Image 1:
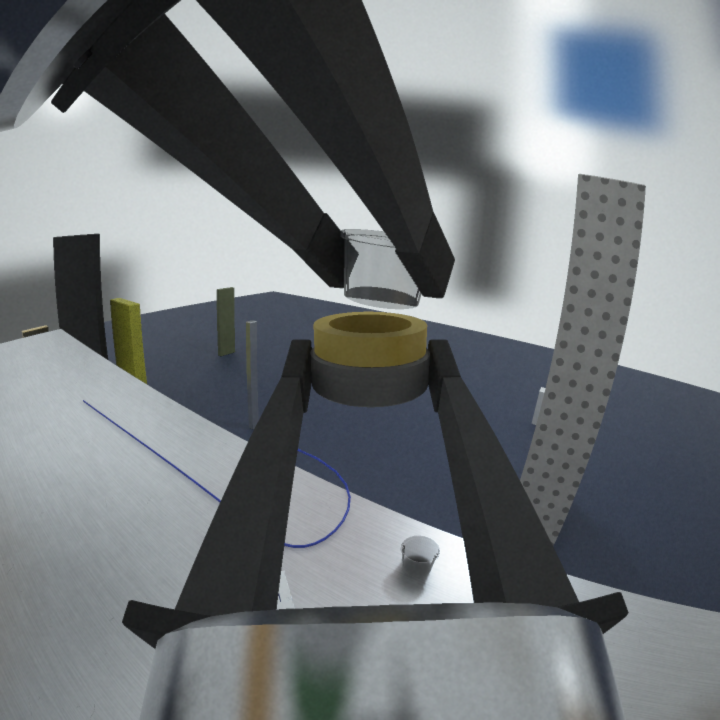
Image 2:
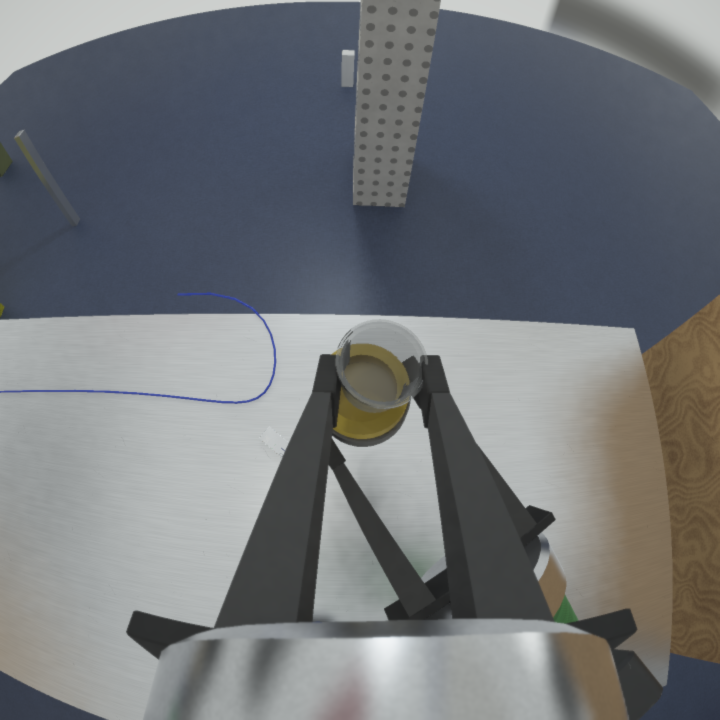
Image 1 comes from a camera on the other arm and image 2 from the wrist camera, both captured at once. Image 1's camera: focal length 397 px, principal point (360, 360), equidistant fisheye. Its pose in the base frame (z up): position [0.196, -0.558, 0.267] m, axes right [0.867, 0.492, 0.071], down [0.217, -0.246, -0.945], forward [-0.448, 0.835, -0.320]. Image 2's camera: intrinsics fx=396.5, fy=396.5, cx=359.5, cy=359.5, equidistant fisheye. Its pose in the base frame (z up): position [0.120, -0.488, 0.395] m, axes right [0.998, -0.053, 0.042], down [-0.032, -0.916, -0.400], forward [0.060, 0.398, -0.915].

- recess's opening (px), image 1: (370, 322)
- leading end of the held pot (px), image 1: (381, 298)
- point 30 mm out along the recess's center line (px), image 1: (370, 240)
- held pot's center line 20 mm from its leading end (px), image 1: (389, 242)
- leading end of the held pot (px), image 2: (373, 380)
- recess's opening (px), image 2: (362, 387)
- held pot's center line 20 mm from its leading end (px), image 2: (381, 363)
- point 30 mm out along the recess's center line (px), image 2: (360, 362)
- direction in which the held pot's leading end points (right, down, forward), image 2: [-0.12, 0.36, 0.93]
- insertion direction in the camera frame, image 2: [0.02, 0.37, 0.93]
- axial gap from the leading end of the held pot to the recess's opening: 9.8 mm
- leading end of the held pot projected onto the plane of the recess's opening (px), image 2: (373, 388)
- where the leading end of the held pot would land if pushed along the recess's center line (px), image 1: (381, 324)
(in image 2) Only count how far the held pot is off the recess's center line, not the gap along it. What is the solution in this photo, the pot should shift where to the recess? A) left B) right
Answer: A
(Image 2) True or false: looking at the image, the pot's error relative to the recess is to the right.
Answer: True
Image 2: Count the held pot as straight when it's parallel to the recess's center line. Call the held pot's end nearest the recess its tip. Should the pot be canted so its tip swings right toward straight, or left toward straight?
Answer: Right
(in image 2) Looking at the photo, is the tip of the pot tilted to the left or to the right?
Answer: To the left.
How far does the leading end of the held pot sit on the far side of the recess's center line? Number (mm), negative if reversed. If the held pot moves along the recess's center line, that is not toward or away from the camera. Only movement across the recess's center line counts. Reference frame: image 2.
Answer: -0.3
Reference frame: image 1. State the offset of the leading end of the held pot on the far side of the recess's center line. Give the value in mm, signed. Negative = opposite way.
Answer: -2.7
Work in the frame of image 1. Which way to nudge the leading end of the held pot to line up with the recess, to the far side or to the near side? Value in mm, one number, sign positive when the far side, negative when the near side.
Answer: 2.7
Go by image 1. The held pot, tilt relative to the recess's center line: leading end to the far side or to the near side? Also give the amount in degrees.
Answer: far side, 4.8°
